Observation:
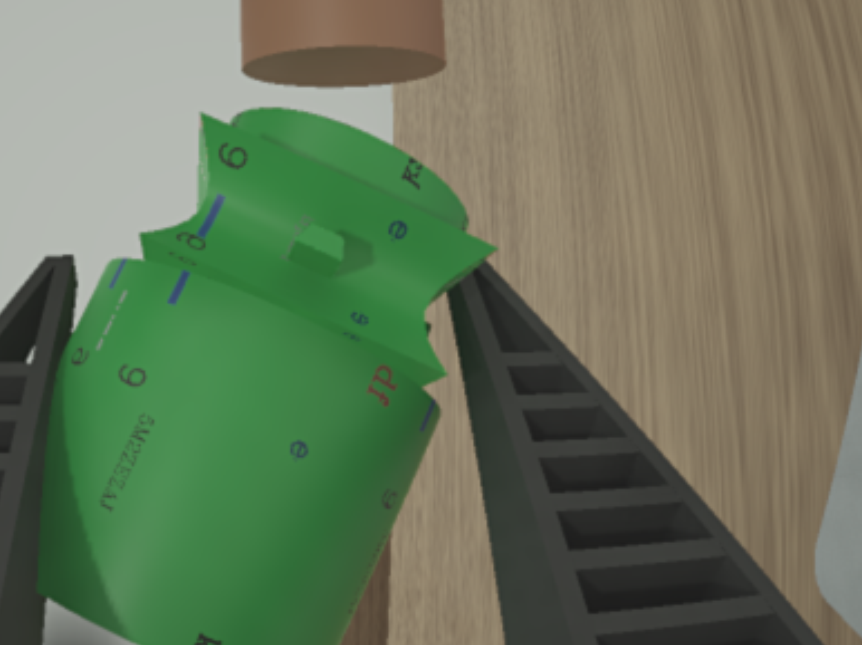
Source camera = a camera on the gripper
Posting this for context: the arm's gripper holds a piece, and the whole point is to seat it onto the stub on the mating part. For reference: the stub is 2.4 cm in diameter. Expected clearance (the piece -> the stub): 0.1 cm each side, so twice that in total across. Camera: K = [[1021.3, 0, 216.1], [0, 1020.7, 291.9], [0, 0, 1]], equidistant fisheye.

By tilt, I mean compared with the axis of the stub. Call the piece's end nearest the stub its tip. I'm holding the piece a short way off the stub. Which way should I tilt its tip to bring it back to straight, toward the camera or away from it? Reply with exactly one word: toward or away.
toward
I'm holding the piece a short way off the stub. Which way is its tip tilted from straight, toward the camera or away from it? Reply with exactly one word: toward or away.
away
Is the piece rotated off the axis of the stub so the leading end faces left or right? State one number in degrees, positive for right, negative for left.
24.0
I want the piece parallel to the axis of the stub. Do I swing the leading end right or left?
left
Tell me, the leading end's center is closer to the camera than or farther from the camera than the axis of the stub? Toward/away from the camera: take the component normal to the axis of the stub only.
closer
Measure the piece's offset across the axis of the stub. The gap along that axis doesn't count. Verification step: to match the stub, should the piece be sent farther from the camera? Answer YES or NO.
YES
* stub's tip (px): [343, 68]
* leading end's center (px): [347, 177]
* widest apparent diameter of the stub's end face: 204 px
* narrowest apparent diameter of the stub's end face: 42 px
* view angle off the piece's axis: 70.1 degrees
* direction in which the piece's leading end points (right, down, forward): [0.42, -0.89, 0.19]
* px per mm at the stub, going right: 8.5
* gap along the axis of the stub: 13.0 mm
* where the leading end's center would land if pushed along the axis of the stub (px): [344, 64]
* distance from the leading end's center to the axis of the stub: 2.5 mm
